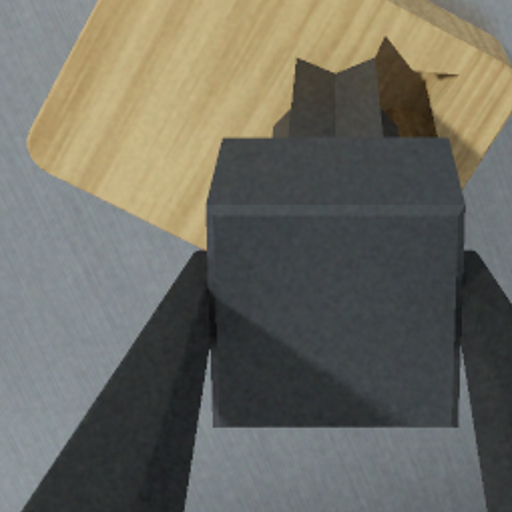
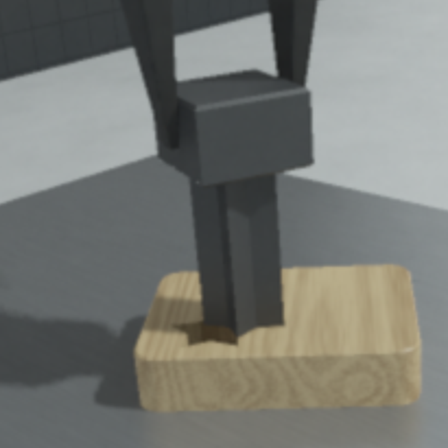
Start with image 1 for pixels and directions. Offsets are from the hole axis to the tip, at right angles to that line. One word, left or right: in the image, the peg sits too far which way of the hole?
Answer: left

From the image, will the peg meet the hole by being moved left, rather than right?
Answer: No

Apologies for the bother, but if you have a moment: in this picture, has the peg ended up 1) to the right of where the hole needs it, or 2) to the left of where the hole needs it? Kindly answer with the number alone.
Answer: 2
